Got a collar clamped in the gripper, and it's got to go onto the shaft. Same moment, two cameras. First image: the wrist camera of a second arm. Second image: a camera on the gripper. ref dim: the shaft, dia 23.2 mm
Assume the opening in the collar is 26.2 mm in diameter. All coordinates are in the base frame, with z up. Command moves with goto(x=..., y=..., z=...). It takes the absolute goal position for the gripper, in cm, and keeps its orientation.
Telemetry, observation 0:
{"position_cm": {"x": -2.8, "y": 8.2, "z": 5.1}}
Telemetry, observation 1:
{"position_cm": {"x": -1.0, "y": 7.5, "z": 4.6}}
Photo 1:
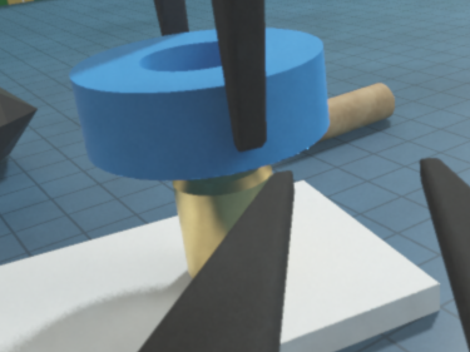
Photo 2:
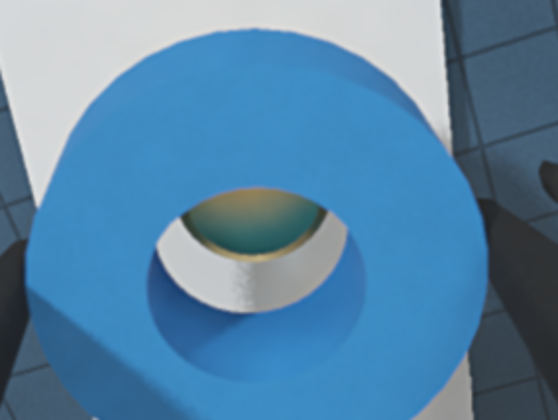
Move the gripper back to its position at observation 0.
goto(x=-2.8, y=8.2, z=5.1)
